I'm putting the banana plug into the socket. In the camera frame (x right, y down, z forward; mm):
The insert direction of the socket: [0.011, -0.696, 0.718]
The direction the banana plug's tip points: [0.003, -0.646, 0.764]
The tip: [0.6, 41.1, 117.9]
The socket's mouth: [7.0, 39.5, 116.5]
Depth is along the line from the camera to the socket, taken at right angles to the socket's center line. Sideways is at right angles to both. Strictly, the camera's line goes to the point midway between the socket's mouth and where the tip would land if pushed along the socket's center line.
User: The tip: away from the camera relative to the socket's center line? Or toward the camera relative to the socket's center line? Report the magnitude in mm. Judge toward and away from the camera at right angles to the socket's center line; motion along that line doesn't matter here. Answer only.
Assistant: 2 mm away
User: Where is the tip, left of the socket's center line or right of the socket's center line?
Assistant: left
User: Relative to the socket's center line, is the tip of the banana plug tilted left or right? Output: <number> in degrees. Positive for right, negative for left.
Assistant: -1
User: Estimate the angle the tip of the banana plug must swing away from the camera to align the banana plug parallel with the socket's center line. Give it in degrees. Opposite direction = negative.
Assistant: -4
